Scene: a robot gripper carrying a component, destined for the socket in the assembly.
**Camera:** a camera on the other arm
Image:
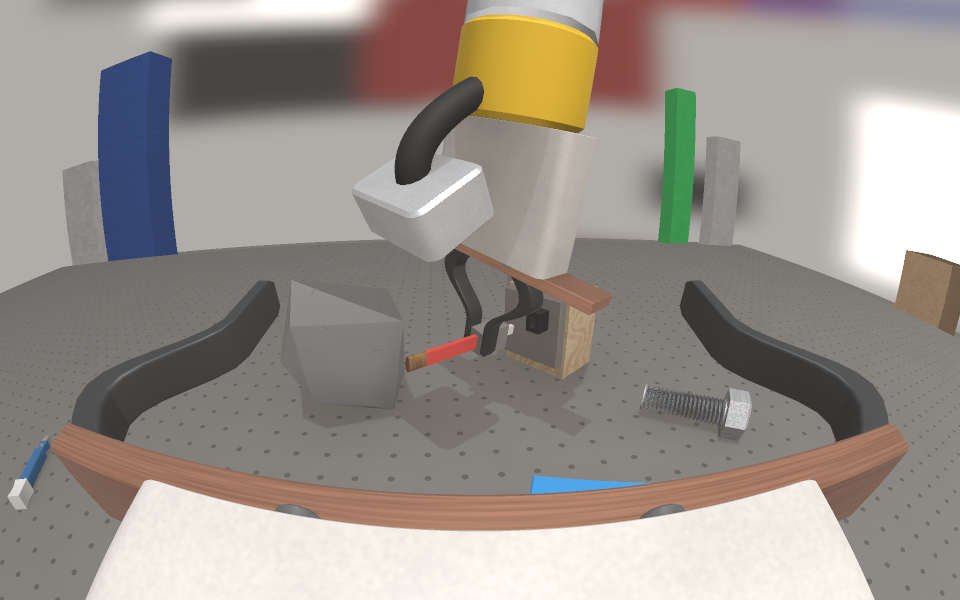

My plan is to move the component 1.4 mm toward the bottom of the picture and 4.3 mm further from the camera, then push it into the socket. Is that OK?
Not yet. That move goes the wrong way. Swing the component's rear end 2 degrees toward the bottom of the picture and 4 degrees nearer to the camera, pivoting on its tip. Turn it 11 degrees anticlockwise, as seen from its rear end. Shift the component 1.4 mm toward the bottom of the picture and 4.3 mm nearer to the camera. Then slide it straight in.
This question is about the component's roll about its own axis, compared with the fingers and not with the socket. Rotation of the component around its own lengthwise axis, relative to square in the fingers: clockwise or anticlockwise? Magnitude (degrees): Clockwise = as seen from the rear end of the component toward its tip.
Can't tell exactly from this view: probably between 27 degrees clockwise and 7 degrees anticlockwise. A closer look or another angle would help.
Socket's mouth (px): (532, 322)
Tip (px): (512, 328)
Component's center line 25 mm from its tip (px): (480, 339)
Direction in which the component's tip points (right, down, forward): [0.75, -0.20, 0.63]
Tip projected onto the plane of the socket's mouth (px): (526, 322)
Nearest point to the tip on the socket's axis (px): (517, 328)
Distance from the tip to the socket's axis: 4.6 mm
